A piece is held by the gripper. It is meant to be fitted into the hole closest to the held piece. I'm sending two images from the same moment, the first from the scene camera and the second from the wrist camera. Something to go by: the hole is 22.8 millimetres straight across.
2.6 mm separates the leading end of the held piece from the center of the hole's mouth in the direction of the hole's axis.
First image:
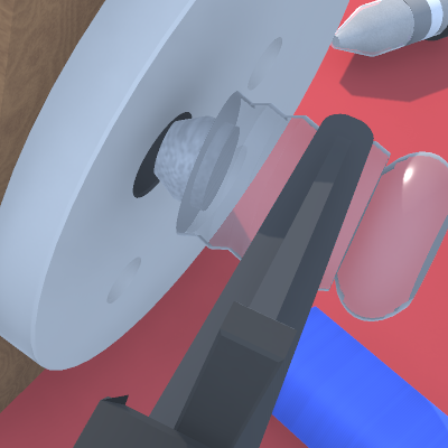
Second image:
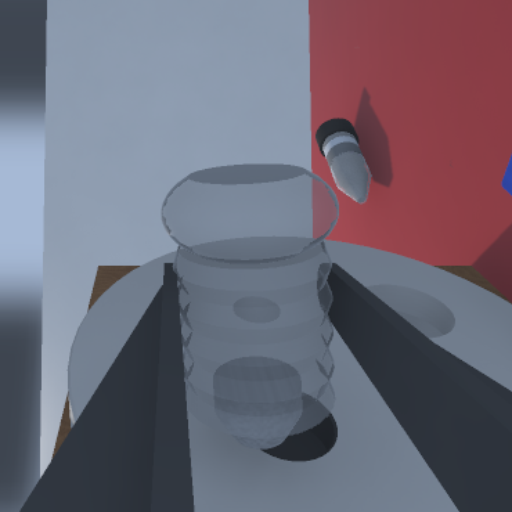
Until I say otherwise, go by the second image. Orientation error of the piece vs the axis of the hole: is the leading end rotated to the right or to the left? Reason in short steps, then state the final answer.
Leading end at (259, 430)
50 mm back along its center line: (248, 229)
If it were straight, that would be at (273, 244)
The difference has a component of 27.5 px to the left
At about 4.69 px/mm, that's 27.5 / 4.69 = 5.9 mm
Its tail end leans asin(5.9 / 50) = 7° that way, so its leading end points to the right
Answer: Right

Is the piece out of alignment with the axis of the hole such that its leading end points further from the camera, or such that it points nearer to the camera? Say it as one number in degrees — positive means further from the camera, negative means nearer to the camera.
-9

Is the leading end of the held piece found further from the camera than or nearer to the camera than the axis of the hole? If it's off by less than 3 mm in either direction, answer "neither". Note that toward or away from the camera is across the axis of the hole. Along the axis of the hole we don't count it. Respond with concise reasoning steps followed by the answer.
The second image: leading end at (259, 430), hole at (287, 421)
The first image: leading end at (166, 147), hole at (162, 155)
Let g be the gap along the axis, d the offset away from the second image's camera, and s the offset to the right in the second image
s ≈ -6.7 mm
In the second image it looks -3.3 mm out along the axis: 0.73 g + 0.68 d + 0.02 s = -3.3
In the first image it looks -0.2 mm out along the axis: 0.96 g + 0.24 d + 0.14 s = -0.2
Solving: g = 2.6 mm, d = -7.5 mm
Answer: Nearer
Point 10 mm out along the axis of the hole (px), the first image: (196, 176)
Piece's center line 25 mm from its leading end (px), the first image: (267, 187)
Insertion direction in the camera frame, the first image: [-0.77, -0.56, 0.32]
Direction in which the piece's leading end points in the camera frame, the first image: [-0.87, -0.40, 0.28]
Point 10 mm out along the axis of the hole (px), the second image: (290, 389)
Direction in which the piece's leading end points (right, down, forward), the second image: [0.08, 0.98, 0.17]
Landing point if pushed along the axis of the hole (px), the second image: (258, 439)
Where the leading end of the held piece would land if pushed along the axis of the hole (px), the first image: (157, 142)

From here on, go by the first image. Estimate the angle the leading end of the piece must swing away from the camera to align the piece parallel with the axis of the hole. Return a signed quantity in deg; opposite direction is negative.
4

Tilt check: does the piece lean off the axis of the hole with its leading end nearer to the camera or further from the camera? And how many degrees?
4° nearer
